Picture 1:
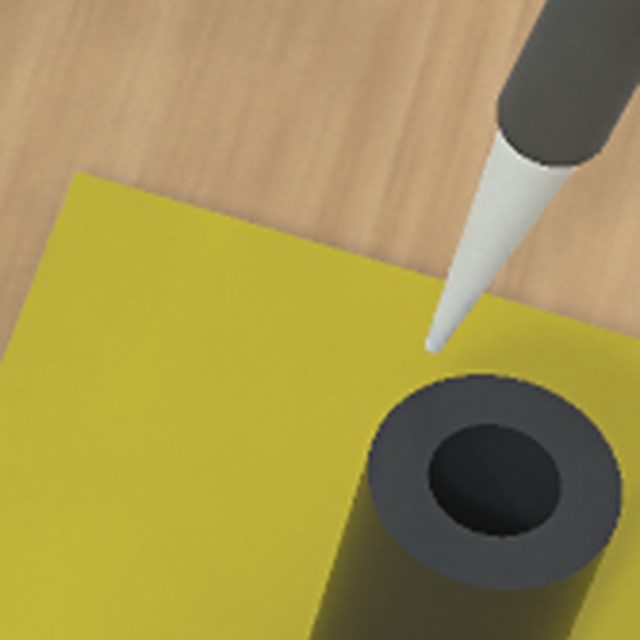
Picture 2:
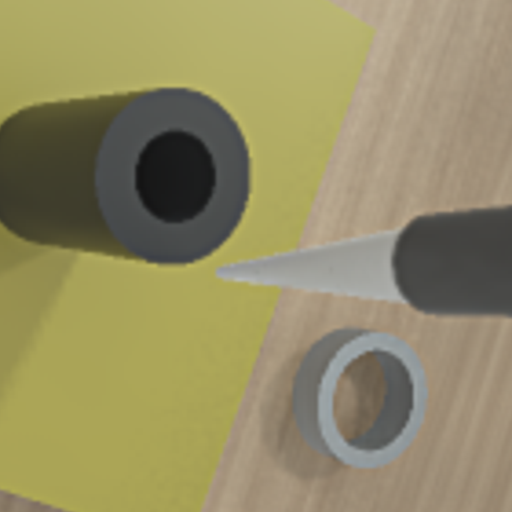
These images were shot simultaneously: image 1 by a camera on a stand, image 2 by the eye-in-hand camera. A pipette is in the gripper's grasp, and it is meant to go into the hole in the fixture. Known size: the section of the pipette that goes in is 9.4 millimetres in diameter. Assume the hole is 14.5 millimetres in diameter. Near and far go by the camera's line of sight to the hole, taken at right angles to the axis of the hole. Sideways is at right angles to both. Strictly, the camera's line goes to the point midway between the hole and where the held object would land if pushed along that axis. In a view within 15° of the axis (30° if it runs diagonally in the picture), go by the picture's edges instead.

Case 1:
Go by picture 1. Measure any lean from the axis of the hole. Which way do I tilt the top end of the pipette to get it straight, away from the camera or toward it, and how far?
Away from the camera, 4.8 degrees

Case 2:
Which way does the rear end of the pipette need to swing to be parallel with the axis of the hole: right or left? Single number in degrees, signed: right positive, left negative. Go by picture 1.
-5.0

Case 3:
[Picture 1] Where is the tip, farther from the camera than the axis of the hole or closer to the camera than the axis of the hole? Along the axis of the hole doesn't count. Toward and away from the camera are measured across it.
farther

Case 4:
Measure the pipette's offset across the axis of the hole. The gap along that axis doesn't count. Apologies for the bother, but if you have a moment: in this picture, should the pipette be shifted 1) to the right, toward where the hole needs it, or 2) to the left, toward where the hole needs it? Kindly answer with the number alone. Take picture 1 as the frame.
1

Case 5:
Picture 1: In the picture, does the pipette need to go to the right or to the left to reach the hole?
It needs to go to the right.
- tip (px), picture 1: [433, 345]
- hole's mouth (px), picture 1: [494, 480]
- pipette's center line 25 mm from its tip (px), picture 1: [493, 231]
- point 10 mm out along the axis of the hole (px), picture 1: [513, 429]
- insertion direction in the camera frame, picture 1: [0.01, 0.49, 0.87]
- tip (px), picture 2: [221, 272]
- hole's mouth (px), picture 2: [175, 176]
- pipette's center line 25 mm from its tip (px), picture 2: [316, 268]
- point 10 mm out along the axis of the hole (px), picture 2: [210, 177]
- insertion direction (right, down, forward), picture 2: [-0.39, -0.05, 0.92]
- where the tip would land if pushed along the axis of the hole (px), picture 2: [205, 269]
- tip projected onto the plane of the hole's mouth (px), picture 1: [425, 369]

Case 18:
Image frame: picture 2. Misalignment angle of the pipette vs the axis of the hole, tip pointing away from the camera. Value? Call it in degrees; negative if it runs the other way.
+3.3

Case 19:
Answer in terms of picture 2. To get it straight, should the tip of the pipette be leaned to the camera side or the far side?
Lean it 3.3° to the camera side.
